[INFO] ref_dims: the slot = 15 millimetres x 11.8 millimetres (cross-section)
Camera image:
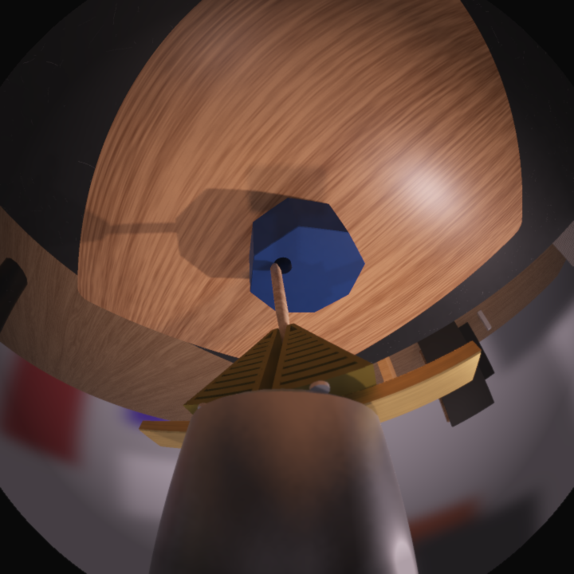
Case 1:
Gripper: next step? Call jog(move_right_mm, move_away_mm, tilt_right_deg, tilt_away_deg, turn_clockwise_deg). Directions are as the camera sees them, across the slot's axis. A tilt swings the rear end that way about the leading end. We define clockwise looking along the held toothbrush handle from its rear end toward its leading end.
jog(5.1, 1.1, 0, 0, 8)
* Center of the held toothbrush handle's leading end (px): x=275, y=266
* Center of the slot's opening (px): x=282, y=265
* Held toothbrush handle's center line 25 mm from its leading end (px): x=279, y=294
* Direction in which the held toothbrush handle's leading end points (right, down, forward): [-0.13, -0.72, 0.68]
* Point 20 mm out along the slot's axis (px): x=286, y=287
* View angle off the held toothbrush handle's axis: 41°
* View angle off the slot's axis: 41°
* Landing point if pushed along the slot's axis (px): x=275, y=266
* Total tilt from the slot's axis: 0°
